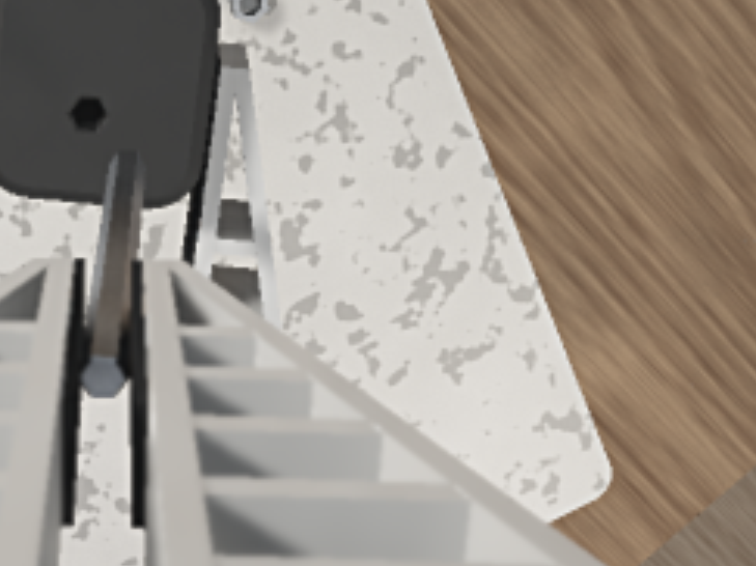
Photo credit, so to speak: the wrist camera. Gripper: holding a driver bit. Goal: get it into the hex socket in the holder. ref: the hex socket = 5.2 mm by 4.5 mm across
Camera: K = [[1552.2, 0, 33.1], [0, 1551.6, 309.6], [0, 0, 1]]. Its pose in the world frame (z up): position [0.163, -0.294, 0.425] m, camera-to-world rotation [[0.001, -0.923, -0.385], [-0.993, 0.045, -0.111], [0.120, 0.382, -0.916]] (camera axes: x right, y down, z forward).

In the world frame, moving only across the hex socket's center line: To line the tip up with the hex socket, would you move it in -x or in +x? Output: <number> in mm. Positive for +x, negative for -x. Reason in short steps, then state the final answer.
Move right ≈ -5.5 mm, along [0.00, -0.99, 0.17]
Move down in the image ≈ -5.4 mm, along [-1.00, 0.01, 0.07]
x: -5.5 × 0.0 + -5.4 × -1.0 = 5.4 mm
So: 5.4
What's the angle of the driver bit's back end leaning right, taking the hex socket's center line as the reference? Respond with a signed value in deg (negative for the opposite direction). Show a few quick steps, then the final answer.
Tip at (127, 165)
50 mm back along its center line: (111, 301)
If it were straight, that would be at (130, 275)
The difference has a component of 18.1 px left
At about 9.53 px/mm, that's 18.1 / 9.53 = 1.9 mm
Its back end leans asin(1.9 / 50) = 2° that way, so its tip points right
So: -2
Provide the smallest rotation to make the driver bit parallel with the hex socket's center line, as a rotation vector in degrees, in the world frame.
[2, 3, -1]
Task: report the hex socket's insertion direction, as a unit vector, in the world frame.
[-0.07, -0.17, -0.98]
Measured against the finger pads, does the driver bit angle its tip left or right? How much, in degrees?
2° right
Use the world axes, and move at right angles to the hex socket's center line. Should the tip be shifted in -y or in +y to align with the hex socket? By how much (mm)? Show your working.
Move right ≈ -5.5 mm, along [0.00, -0.99, 0.17]
Move down in the image ≈ -5.4 mm, along [-1.00, 0.01, 0.07]
y: -5.5 × -0.99 + -5.4 × 0.01 = 5.4 mm
So: 5.4 mm +y
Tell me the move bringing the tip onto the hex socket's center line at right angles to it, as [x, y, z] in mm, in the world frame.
[5.4, 5.3, -1.3]
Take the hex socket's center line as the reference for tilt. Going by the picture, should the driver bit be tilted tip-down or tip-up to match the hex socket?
tip-down
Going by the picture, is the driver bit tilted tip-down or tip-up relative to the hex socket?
tip-up
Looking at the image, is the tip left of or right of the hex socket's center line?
right
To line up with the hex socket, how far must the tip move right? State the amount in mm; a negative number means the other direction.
-5.5
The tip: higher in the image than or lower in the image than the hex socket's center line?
lower
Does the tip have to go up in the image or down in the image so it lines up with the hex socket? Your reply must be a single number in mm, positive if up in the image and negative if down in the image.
5.4
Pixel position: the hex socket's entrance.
(88, 114)
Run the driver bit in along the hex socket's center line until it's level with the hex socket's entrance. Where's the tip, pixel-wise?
(127, 153)
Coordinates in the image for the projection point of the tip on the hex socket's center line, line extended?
(87, 125)
